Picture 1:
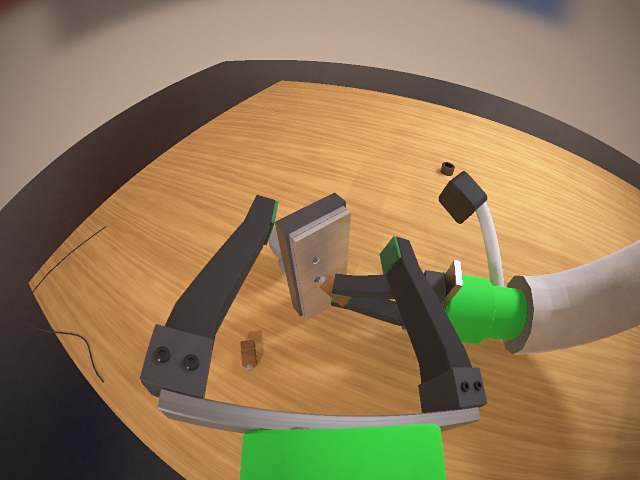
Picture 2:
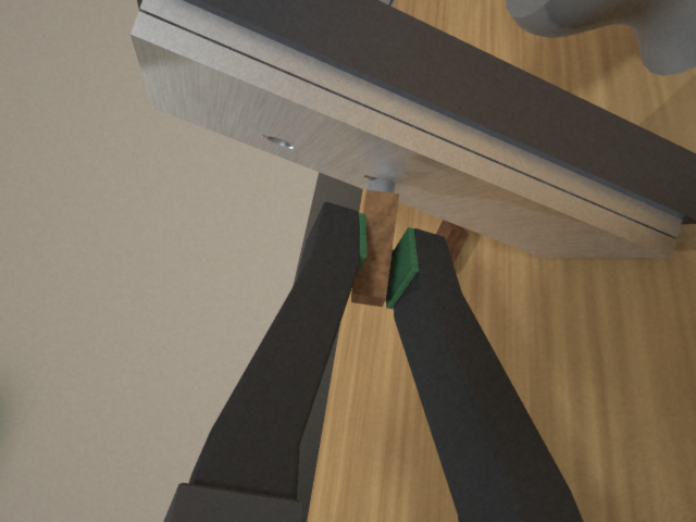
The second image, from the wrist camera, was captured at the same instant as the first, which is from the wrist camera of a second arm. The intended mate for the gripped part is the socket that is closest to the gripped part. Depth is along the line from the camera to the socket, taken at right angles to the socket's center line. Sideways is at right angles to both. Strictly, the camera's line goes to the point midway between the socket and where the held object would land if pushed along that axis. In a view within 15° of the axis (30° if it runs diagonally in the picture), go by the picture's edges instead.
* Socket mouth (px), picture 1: [317, 279]
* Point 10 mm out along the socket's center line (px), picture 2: [368, 218]
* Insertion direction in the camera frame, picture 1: [-0.58, -0.59, 0.55]
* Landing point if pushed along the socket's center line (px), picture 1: [320, 277]
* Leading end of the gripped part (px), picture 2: [384, 182]
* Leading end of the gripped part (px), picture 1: [321, 278]
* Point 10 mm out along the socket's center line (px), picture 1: [324, 287]
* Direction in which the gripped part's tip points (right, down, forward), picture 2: [0.14, -0.96, 0.23]
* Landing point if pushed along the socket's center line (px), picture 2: [385, 180]

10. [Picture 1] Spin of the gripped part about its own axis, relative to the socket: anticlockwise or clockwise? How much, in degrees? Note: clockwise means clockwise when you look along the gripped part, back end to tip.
Unclear from this view: somewhere between 10.0 degrees anticlockwise and 40.0 degrees anticlockwise. A closer look or another angle would help.
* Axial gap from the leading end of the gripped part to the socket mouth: 1 mm

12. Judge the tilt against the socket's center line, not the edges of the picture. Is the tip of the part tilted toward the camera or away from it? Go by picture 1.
toward

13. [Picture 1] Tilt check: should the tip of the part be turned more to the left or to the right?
right

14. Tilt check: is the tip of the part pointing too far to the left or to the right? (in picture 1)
left
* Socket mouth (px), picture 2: [380, 181]
